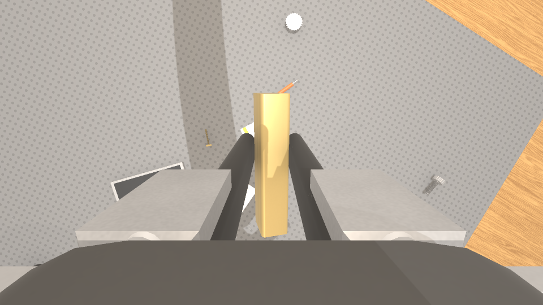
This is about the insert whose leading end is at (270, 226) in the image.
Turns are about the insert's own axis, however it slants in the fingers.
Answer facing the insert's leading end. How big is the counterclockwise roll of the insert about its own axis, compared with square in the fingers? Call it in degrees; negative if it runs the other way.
-15
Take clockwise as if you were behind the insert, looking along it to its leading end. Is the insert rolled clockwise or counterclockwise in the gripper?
Counterclockwise
